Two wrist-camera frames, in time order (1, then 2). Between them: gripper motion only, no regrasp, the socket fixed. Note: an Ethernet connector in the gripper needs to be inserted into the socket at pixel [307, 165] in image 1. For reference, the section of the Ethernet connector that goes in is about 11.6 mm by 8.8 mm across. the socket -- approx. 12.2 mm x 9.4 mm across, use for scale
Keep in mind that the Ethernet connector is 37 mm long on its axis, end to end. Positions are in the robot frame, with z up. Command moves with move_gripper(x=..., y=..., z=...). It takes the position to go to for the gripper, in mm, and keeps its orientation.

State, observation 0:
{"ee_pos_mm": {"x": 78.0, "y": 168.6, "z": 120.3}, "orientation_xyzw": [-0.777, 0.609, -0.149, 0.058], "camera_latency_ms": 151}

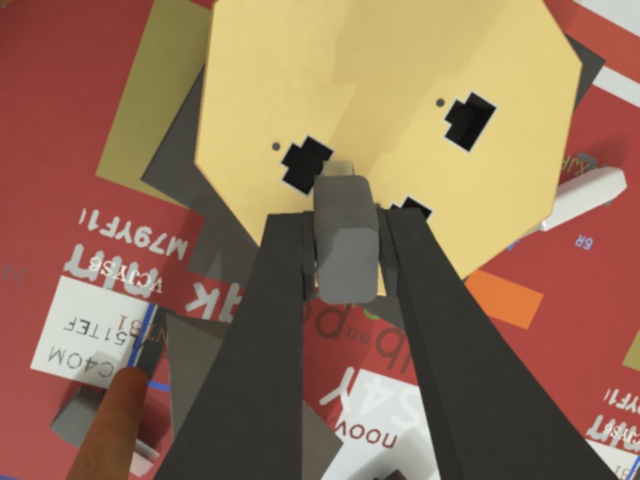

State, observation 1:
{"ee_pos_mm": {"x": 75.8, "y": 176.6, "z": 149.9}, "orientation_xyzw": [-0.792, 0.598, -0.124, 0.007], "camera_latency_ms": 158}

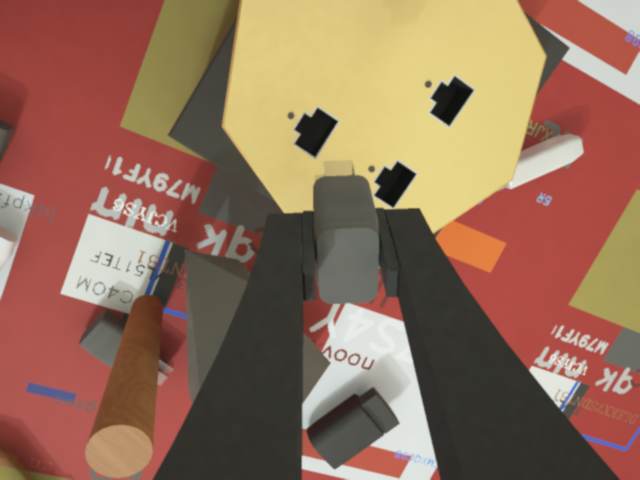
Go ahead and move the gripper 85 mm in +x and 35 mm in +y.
move_gripper(x=160.8, y=211.6, z=149.9)

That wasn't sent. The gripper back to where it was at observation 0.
move_gripper(x=78.0, y=168.6, z=120.3)
